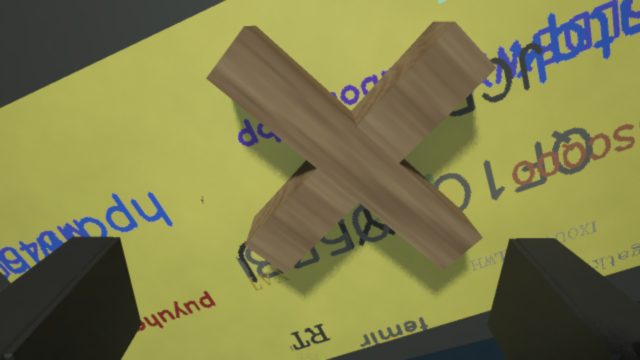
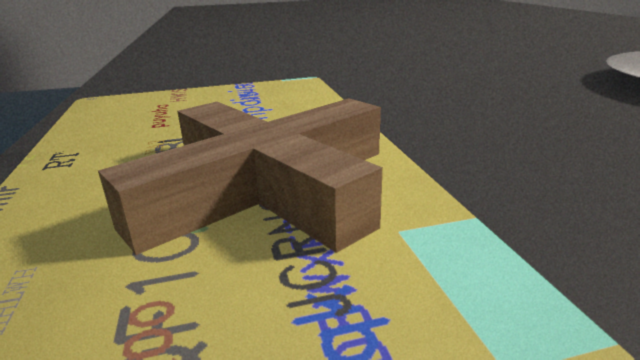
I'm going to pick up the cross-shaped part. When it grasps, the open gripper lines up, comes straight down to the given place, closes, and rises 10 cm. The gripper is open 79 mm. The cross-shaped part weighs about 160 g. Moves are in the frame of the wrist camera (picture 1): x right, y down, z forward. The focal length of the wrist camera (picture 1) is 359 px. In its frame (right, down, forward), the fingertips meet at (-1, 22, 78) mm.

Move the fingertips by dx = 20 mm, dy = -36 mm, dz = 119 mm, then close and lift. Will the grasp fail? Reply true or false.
false

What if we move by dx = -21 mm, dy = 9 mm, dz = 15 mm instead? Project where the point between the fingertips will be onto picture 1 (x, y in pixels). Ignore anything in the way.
(235, 301)

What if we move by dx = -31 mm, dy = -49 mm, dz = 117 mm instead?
(261, 130)

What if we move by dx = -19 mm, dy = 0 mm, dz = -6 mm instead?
(218, 292)
